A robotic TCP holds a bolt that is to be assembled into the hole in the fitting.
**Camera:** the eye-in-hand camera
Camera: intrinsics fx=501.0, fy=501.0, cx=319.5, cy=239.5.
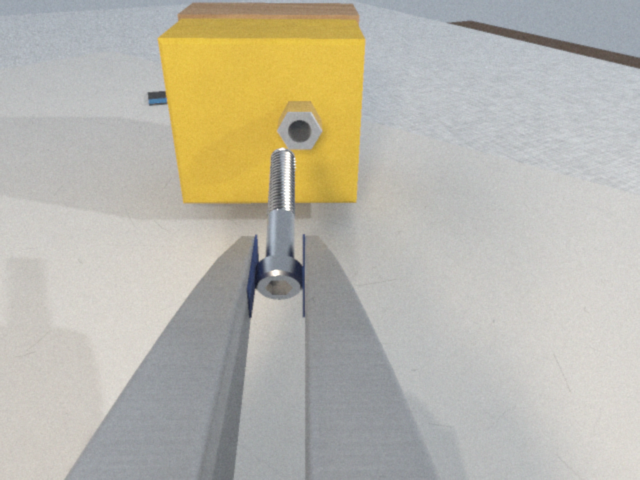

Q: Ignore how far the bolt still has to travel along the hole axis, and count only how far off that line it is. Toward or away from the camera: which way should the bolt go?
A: Away from the camera
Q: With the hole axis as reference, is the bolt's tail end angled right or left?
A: right
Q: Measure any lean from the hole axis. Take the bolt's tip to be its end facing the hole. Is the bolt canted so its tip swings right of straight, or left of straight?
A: Left
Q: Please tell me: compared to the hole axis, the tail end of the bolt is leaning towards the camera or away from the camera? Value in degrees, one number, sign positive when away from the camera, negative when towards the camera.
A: 17
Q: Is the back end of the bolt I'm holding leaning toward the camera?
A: No.
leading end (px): [282, 157]
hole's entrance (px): [299, 131]
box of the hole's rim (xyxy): [287, 120, 311, 142]
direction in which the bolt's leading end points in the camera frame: [-0.03, -0.76, 0.65]
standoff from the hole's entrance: 43.7 mm
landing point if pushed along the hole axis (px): [287, 112]
